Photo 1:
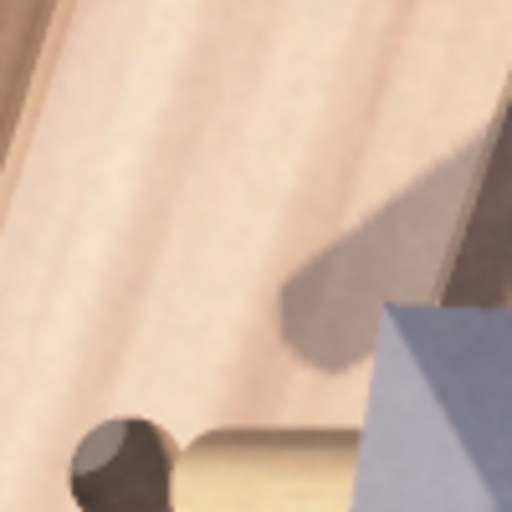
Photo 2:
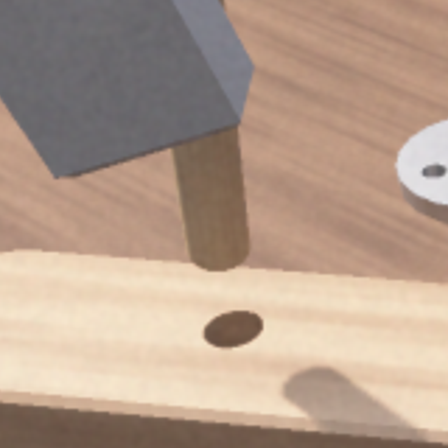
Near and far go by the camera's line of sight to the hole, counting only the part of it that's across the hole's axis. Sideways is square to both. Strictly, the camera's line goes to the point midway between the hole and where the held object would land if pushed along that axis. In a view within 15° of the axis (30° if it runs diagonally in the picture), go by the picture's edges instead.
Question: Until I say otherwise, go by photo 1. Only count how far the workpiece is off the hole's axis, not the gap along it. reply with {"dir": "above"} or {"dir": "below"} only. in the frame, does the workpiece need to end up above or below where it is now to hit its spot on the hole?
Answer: {"dir": "below"}
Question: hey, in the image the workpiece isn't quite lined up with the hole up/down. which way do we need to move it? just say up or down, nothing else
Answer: down
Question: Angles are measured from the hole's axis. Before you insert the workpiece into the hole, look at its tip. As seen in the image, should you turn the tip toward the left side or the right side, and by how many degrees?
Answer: The right side, 17 degrees
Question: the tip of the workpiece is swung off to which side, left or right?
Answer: left
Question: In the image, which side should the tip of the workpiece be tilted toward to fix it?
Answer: Right
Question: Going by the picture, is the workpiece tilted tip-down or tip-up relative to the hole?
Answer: tip-down
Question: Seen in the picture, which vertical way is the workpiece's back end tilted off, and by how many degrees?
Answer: Up, 8°
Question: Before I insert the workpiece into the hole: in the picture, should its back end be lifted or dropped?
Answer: Dropped
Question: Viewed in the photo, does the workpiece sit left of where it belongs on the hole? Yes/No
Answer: No
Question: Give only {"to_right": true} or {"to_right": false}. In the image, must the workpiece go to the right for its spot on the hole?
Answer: {"to_right": false}
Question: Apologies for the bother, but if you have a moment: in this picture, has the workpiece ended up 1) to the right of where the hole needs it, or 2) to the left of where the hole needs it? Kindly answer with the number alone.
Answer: 1
